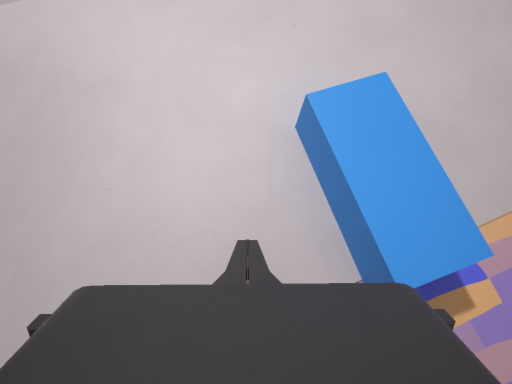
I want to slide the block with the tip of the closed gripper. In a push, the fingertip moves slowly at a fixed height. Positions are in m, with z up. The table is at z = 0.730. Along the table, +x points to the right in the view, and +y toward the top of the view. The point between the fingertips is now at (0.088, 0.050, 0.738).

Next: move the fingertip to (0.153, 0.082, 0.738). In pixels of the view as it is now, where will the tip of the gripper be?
(355, 189)

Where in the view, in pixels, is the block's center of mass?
(375, 179)

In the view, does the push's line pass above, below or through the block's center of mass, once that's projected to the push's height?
Through it

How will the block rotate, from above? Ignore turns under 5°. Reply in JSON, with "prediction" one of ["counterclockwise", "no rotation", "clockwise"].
{"prediction": "no rotation"}

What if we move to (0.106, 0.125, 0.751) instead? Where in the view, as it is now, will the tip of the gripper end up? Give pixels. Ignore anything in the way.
(277, 114)

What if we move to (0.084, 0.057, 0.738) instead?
(241, 231)

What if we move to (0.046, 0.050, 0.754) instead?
(161, 241)

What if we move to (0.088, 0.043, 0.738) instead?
(247, 256)

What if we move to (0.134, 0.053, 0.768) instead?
(349, 232)
